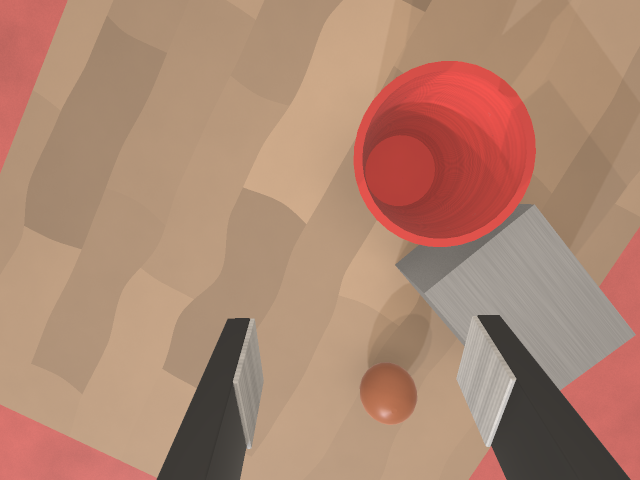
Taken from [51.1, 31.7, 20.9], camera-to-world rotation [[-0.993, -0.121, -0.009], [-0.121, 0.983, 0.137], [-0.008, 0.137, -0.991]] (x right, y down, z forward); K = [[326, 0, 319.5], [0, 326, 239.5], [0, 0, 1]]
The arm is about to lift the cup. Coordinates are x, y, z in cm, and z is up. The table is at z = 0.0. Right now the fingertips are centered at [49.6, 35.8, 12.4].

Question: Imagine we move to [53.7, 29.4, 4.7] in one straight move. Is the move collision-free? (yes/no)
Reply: no

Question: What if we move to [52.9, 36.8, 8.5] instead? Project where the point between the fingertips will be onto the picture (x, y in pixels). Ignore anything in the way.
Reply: [262, 319]

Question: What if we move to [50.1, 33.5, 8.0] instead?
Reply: [344, 244]

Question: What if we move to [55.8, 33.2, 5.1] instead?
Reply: [224, 214]

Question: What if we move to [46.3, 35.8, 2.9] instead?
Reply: [399, 278]

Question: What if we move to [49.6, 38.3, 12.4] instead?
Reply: [349, 432]

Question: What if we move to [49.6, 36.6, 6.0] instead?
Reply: [342, 303]

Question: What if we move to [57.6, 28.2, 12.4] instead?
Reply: [73, 15]
